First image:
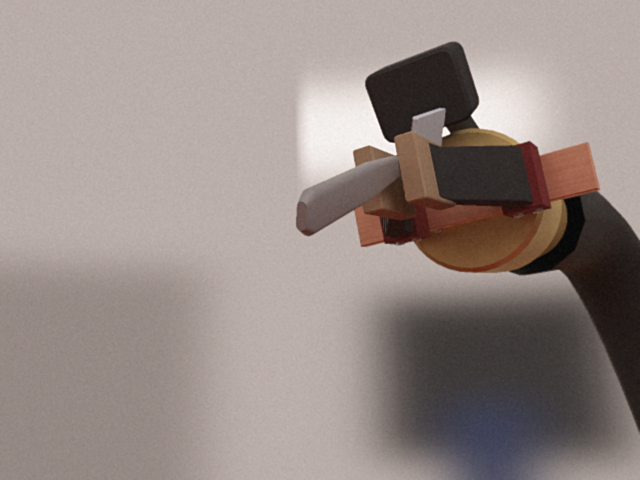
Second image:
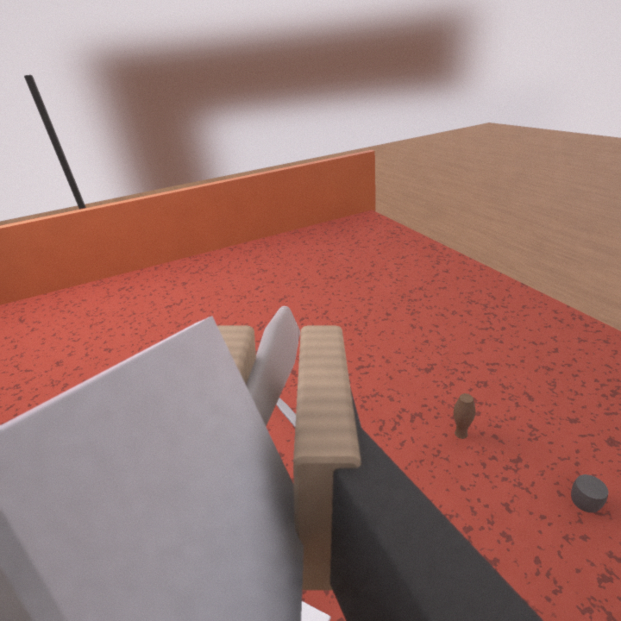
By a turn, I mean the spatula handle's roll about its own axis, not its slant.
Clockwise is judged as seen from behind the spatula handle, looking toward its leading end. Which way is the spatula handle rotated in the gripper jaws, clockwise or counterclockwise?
Counterclockwise
